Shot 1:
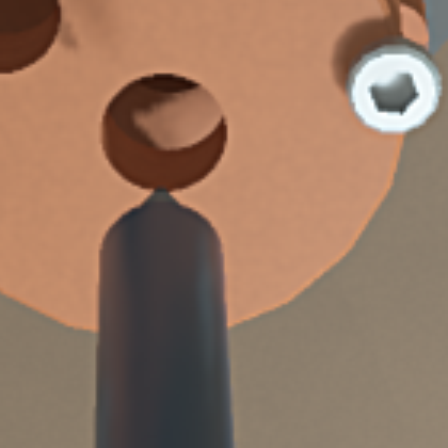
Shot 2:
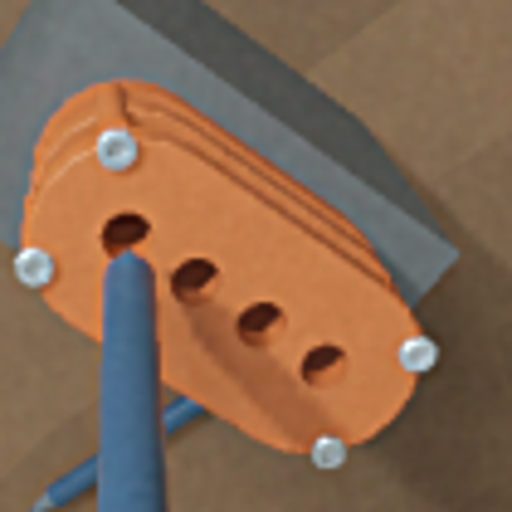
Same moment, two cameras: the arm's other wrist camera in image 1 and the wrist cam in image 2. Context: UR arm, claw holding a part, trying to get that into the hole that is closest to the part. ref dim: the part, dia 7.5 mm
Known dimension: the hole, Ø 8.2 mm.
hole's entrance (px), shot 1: (163, 133)
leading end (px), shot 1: (160, 192)
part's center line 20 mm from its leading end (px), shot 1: (162, 335)
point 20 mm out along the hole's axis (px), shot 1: (153, 276)
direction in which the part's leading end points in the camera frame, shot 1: [0.03, -0.57, 0.82]
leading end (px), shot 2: (129, 250)
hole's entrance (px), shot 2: (127, 237)
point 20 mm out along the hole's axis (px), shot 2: (133, 288)
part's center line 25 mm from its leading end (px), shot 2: (130, 326)
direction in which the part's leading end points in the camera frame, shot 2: [0.03, -0.57, 0.82]
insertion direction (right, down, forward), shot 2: [-0.01, -0.55, 0.84]
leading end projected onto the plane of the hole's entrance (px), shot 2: (127, 233)
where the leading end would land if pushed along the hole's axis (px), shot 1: (163, 143)
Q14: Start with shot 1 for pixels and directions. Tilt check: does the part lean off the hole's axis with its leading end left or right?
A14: left
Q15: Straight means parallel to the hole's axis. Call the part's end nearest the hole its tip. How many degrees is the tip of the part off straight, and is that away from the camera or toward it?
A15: 2°, away from the camera
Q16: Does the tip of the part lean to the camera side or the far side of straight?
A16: It leans to the far side, by 2°.
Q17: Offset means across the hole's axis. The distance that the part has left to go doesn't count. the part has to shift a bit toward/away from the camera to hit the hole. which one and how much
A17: toward, 0.7 mm
